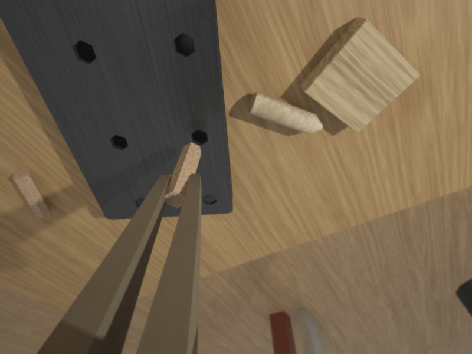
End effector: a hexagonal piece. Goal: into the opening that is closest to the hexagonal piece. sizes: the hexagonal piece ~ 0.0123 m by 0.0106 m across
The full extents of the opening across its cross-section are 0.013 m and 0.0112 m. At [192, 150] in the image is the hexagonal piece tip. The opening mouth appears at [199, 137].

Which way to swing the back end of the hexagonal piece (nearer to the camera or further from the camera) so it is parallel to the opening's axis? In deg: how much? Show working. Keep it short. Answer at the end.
If it were straight, the hexagonal piece would be seen about 32° from end-on
It's seen about 37° from end-on
Its back end leans 37 - 32 = 5° further from the camera, so its tip points nearer to the camera
Final answer: nearer, 5°
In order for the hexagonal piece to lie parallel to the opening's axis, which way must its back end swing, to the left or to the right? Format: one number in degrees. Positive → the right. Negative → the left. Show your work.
Tip at [192, 150]
30 mm back along its center line: [182, 180]
If it were straight, that would be at [186, 178]
The difference has a component of 3.8 px to the left
At about 1.81 px/mm, that's 3.8 / 1.81 = 2.1 mm
Its back end leans asin(2.1 / 30) = 4° that way, so its tip points to the right
Final answer: 4
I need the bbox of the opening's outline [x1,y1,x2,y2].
[191, 129, 207, 145]
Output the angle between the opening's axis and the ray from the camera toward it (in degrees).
29°
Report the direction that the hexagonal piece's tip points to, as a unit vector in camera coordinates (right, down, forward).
[0.06, -0.64, 0.76]
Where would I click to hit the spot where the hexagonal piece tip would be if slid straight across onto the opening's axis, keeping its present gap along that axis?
[197, 149]
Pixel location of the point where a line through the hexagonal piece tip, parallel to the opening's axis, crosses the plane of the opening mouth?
[195, 137]
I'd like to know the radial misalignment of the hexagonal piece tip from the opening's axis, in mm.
3.1 mm
